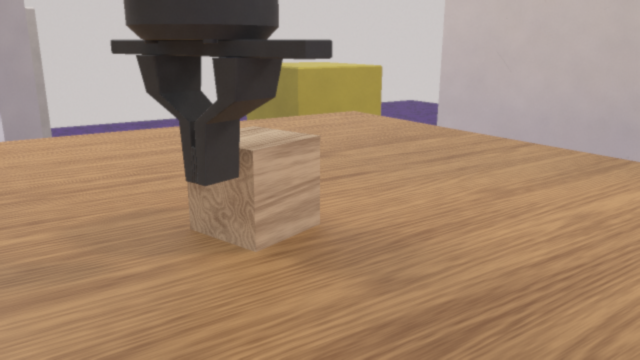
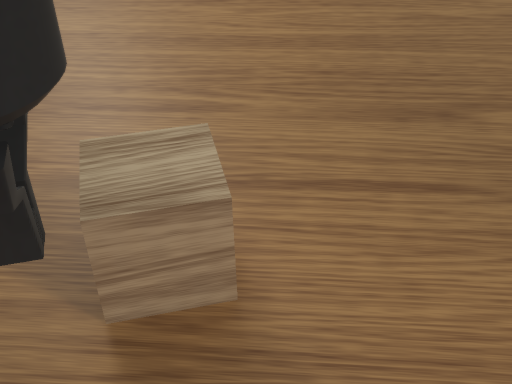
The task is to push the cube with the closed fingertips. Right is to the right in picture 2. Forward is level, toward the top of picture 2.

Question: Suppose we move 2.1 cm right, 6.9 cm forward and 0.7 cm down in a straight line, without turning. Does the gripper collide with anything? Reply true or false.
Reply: true
